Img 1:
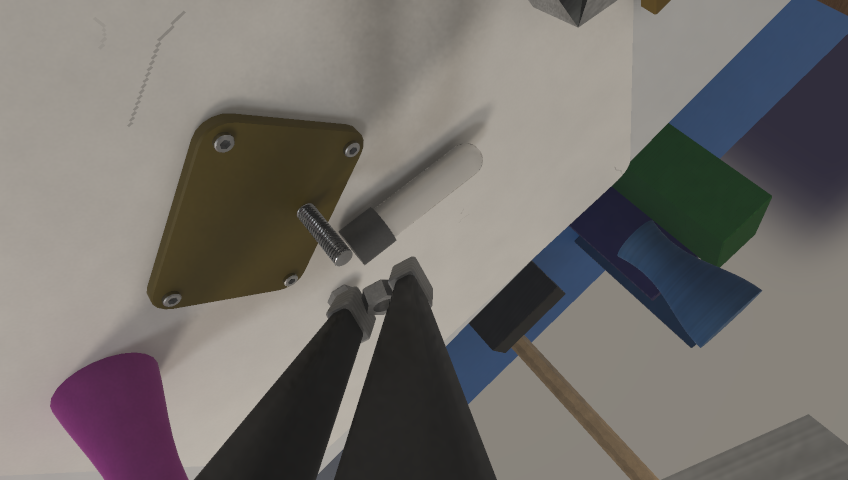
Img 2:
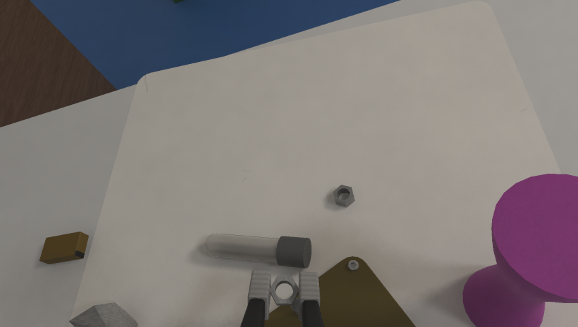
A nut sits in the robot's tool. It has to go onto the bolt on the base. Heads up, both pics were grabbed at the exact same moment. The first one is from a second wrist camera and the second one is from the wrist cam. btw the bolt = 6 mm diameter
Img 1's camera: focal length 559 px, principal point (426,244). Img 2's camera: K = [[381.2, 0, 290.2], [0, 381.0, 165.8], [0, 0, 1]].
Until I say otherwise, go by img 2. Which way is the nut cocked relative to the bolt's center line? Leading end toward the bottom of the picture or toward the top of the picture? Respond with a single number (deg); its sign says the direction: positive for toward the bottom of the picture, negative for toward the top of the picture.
-3.0
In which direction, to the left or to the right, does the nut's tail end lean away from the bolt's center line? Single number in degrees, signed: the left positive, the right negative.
-16.1
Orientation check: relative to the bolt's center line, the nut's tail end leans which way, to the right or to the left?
Right
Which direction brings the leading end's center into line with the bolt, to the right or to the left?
Right
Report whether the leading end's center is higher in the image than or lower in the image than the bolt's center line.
Higher
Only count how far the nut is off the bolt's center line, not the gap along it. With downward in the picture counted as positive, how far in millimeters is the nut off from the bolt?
-2.3 mm
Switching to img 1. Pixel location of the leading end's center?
(379,289)
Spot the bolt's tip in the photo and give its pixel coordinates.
(344,258)
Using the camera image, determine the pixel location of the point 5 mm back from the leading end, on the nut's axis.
(385,305)
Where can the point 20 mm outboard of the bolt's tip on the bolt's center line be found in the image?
(385,311)
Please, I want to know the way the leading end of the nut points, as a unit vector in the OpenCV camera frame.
[-0.36, -0.80, 0.47]
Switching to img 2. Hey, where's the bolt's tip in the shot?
(298,305)
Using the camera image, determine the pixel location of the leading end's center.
(284,292)
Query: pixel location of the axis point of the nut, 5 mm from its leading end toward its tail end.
(284,289)
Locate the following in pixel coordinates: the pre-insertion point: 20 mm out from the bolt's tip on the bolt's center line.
(283,294)
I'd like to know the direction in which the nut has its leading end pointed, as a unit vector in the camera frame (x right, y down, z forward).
[-0.01, 0.47, 0.88]
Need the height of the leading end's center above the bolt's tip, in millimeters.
12.8
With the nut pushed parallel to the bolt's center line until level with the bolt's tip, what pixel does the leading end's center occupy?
(293,299)
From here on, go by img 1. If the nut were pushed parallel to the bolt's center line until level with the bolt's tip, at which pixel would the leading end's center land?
(352,256)
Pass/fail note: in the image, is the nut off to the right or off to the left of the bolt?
Off to the right
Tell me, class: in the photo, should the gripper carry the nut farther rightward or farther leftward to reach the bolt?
It should carry it farther leftward.
